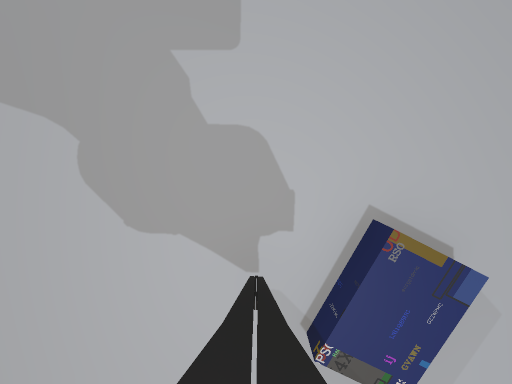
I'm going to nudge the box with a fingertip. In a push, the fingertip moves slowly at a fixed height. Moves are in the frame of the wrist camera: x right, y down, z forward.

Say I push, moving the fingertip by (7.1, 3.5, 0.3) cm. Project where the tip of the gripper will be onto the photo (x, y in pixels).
(373, 334)

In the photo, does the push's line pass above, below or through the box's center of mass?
Below it

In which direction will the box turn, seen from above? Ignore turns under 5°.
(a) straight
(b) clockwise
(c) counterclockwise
c
